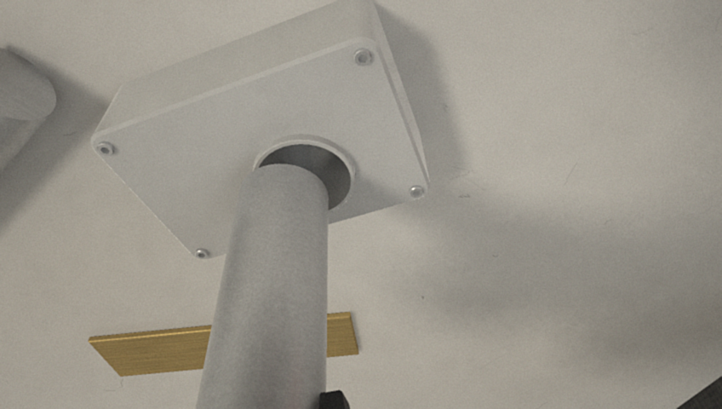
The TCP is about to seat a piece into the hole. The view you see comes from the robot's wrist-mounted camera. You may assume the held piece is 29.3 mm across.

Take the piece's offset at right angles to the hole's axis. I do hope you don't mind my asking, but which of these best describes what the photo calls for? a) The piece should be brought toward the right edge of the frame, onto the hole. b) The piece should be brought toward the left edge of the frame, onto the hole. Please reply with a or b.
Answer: a
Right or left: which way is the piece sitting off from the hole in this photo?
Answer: left
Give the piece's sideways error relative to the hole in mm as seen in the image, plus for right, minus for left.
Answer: -6.2 mm
